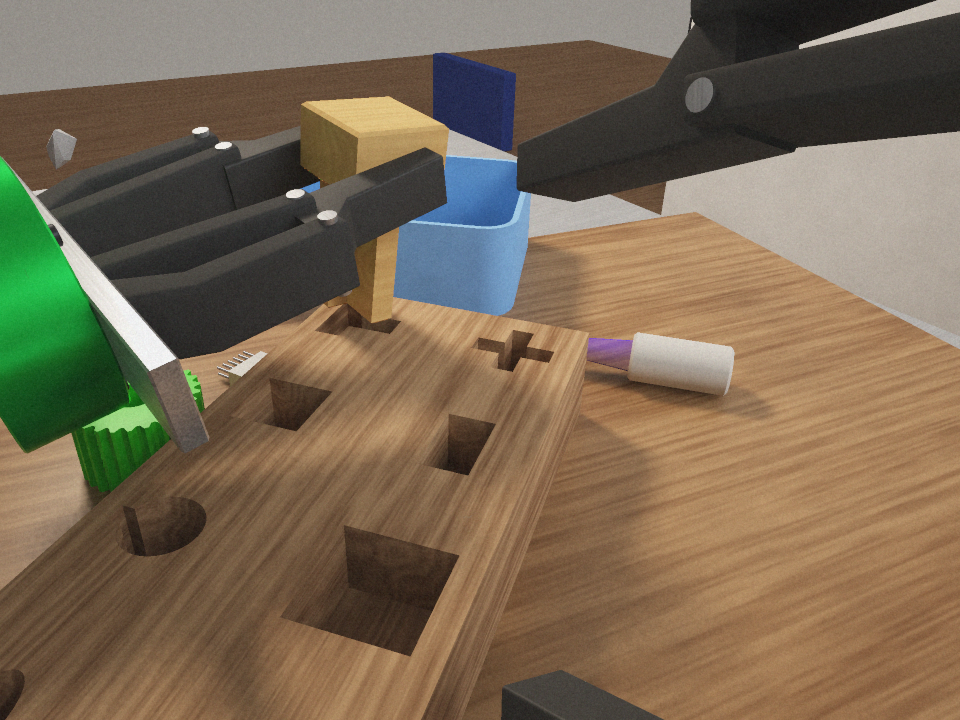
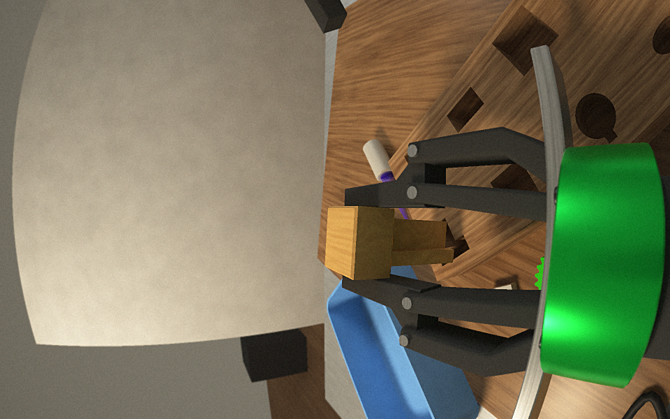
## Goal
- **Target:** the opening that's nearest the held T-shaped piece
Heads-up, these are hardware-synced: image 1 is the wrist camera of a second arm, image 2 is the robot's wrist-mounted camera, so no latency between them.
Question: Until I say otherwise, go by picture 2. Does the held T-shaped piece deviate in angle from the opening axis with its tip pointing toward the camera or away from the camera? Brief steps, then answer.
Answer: If it were straight, the held T-shaped piece would be seen about 43° from end-on
It's seen about 46° from end-on
Its back end leans 46 - 43 = 3° away from the camera, so its tip points toward the camera
So: toward
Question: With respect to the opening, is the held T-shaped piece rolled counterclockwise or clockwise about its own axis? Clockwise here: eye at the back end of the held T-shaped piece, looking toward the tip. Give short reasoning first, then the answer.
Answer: Across its tip, its midline runs from [440, 258] to [443, 223]
Matched to the opening, that would run from [447, 256] to [436, 225]
So it's rolled about 32° clockwise
So: clockwise
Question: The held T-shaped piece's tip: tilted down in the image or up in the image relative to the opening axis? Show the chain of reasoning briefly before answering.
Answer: Tip at [442, 240]
50 mm back along its center line: [362, 240]
If it were straight, that would be at [366, 250]
The difference has a component of 10.5 px up in the image
At about 2.21 px/mm, that's 10.5 / 2.21 = 4.8 mm
Its back end leans asin(4.8 / 50) = 6° that way, so its tip points down in the image
So: down
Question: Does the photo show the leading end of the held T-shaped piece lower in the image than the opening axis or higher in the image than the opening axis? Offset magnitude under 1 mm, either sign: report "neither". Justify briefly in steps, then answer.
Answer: Tip at [442, 240], opening at [447, 239]
Gap along the axis ≈ 4.7 mm
Pushed straight in, it lands at [447, 239]
Its miss has a component of 0.1 px down in the image
Scale that way ≈ 1.8 px/mm
Offset = 0.1 / 1.8 = 0.1 mm
So: neither
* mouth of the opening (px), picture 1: [363, 321]
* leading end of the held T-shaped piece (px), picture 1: [362, 308]
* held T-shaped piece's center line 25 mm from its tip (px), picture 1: [367, 236]
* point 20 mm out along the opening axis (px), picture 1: [360, 264]
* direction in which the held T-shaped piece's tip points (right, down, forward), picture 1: [-0.14, 0.84, 0.53]
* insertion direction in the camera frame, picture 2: [0.89, -0.03, 0.46]
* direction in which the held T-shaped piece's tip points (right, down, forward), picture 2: [0.91, 0.06, 0.40]
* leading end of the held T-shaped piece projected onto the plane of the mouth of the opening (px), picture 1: [363, 320]
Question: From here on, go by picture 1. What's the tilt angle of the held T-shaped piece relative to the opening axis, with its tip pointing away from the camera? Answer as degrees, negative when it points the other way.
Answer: 2
